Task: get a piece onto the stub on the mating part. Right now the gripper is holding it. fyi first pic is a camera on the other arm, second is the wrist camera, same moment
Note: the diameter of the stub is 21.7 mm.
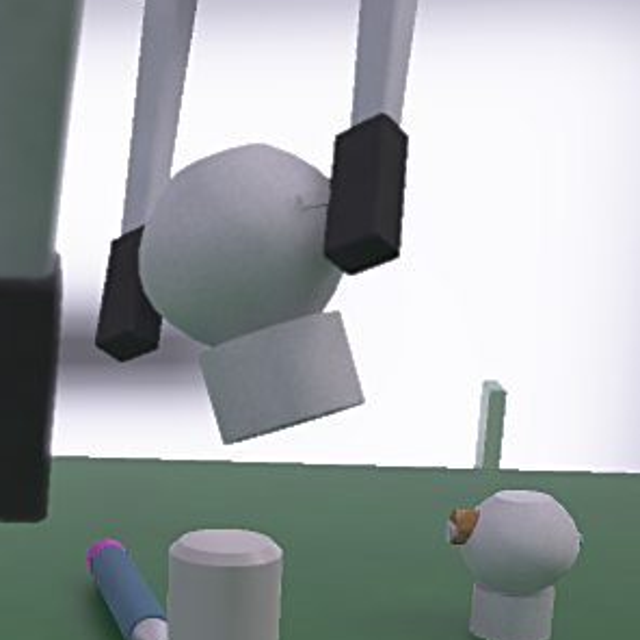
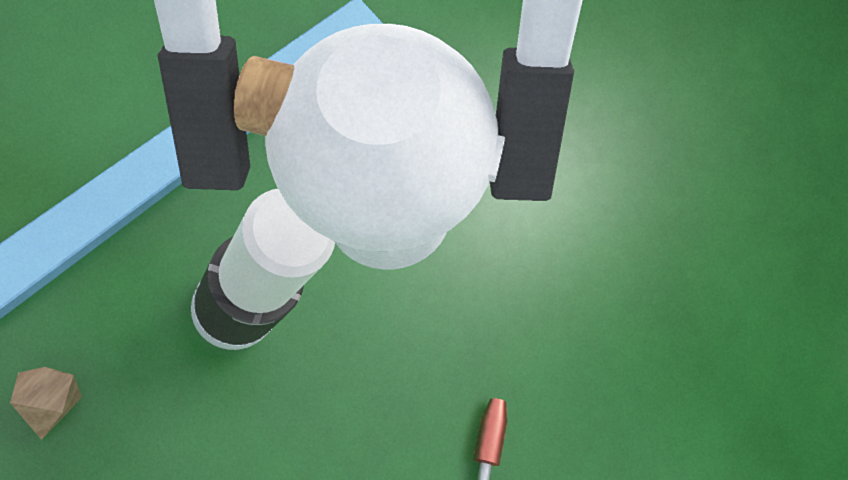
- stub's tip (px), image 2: (292, 229)
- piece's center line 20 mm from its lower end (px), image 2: (385, 169)
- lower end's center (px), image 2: (388, 209)
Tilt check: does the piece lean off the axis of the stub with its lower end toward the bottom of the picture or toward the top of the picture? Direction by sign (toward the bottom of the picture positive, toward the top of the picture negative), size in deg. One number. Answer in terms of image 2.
0
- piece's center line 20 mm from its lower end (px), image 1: (263, 316)
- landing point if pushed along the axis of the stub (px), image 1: (287, 555)
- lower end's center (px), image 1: (294, 425)
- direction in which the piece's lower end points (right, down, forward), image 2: [-0.02, 0.32, 0.95]
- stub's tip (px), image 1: (225, 540)
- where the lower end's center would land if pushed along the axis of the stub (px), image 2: (353, 243)
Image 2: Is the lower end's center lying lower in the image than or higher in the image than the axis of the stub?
lower
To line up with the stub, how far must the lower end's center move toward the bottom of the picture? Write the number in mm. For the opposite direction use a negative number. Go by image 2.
-1.6
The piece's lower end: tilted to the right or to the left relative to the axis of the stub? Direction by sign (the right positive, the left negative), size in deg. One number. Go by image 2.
22
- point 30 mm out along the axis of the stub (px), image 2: (327, 180)
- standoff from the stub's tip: 24.2 mm
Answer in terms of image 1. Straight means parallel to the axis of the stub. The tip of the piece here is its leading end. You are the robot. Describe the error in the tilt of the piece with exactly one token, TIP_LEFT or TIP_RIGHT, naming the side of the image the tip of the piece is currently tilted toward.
TIP_RIGHT
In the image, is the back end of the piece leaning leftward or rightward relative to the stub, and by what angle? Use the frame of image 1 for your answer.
Leftward, 18°
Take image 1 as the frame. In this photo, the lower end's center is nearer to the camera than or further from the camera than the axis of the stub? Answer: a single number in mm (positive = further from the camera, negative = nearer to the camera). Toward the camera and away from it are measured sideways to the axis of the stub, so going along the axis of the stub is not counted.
-9.2
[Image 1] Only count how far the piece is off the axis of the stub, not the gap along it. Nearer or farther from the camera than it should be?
nearer
